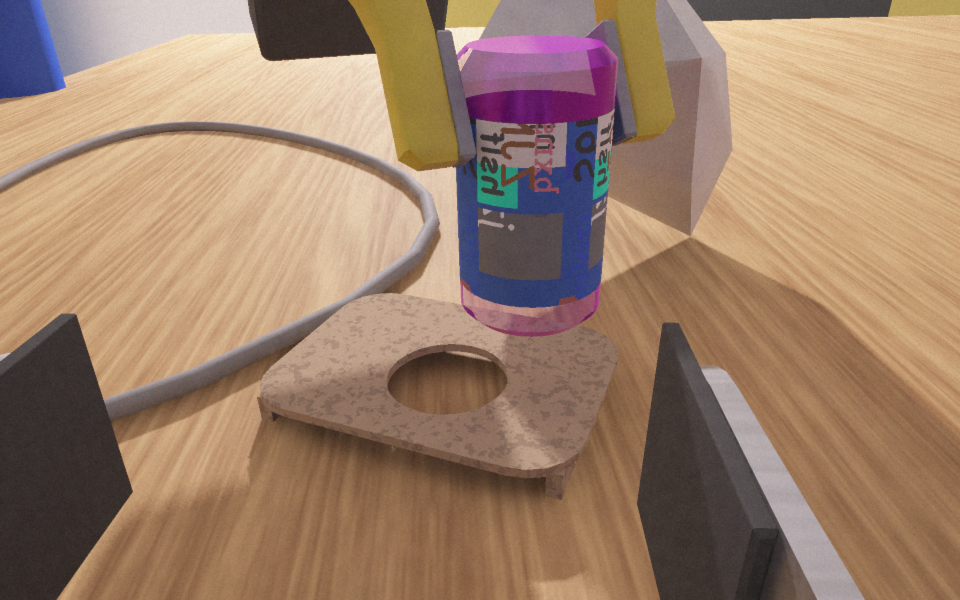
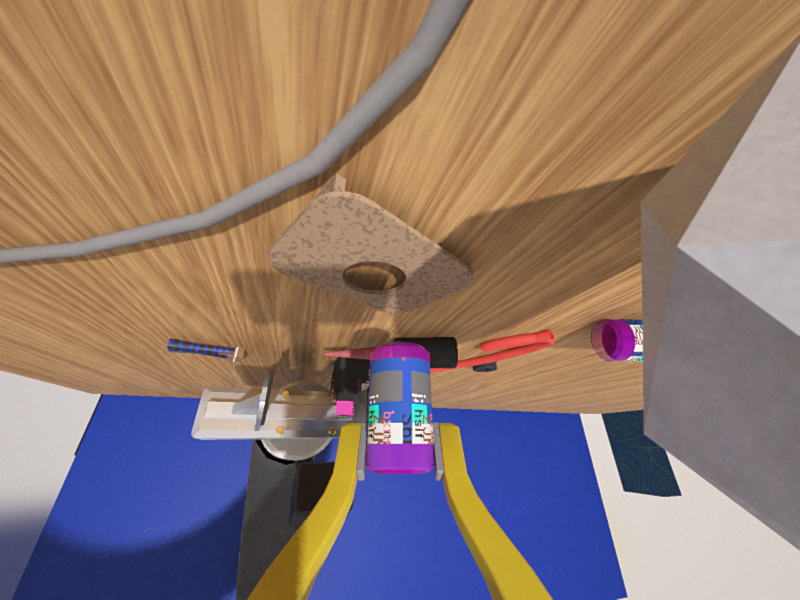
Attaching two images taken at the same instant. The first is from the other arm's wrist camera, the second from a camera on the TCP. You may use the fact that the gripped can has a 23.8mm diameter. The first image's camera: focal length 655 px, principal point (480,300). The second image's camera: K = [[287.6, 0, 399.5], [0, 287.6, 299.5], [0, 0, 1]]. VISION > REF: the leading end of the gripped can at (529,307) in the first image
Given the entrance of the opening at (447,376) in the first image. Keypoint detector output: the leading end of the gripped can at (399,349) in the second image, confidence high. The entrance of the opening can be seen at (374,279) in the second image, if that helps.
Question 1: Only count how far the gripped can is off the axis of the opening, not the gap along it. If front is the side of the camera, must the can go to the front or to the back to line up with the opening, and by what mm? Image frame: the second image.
To the front, 17.0 mm.
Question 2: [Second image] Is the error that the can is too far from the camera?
Yes
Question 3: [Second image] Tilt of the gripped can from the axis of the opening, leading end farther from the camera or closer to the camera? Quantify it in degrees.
0.0°
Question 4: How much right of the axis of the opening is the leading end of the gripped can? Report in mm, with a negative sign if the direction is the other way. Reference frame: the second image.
10.7
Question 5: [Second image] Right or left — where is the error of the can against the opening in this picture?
Right
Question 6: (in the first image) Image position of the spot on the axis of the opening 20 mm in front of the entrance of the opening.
(443,290)
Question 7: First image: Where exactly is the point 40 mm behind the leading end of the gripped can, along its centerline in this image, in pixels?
(534,65)
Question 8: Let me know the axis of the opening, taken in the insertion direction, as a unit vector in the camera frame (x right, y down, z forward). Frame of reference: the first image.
[0.02, 0.88, 0.47]
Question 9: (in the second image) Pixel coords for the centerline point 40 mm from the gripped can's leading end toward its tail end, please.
(399,461)
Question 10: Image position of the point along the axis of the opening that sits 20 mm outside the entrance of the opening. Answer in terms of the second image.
(372,327)
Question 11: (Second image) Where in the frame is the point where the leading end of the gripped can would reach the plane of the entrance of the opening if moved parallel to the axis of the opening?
(399,299)
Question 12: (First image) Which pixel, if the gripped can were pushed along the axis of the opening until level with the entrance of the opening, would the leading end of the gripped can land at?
(527,412)
